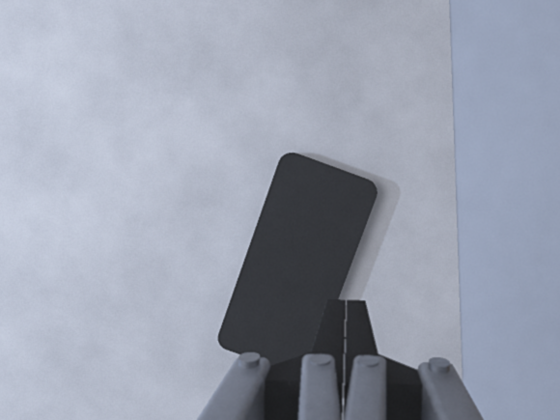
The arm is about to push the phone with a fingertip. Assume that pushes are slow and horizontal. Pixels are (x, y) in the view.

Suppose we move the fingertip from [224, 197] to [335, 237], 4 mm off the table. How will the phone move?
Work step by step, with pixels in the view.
In the view, it goes mostly right.
The center of mass is at [296, 265].
The push's line passes above the center of mass.
Pushing right, above the center of mass, turns it clockwise.
Answer: It slides, and turns clockwise by about 35° (seen from above).
